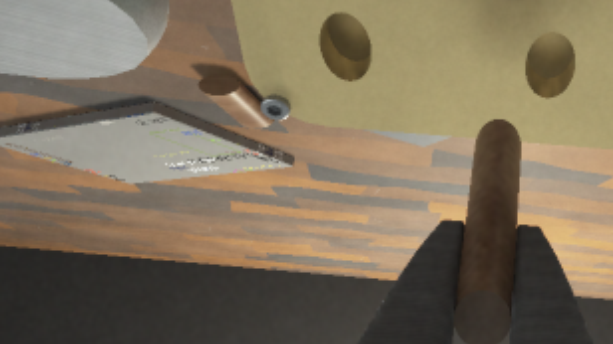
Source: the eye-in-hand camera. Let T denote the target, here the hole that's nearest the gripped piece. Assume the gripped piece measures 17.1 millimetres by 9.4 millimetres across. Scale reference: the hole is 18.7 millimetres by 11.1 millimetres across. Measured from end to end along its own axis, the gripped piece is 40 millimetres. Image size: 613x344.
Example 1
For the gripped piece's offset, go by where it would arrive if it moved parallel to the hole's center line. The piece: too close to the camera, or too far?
Too far

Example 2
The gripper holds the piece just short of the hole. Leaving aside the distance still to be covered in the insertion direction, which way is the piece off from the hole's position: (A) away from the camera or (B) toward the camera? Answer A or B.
A

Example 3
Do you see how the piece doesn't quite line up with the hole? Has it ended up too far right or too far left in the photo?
It's ended up too far left.

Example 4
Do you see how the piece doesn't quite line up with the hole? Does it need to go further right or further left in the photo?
It needs to go further right.

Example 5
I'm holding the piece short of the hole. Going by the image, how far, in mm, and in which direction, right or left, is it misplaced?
10.0 mm, left
